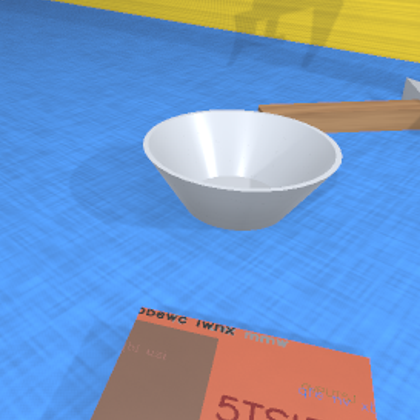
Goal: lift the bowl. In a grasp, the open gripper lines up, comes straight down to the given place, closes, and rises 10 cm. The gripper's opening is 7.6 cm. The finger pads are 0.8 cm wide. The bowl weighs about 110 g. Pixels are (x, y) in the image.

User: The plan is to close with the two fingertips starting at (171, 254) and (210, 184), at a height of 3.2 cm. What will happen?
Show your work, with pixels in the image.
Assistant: Way in: clear.
The fingers overlap it by 1.4 cm from their tips.
Width at the pads: 1.1 cm
Once gripped, the pads press on it about 20° from head-on.
Weight: about 110 g
Center of mass: (236, 177), 5.9 cm horizontally from the middle of where it's gripped
That's more twist than the pads can resist.
Answer: It swings in the fingers, since they grip too far from its center of mass.
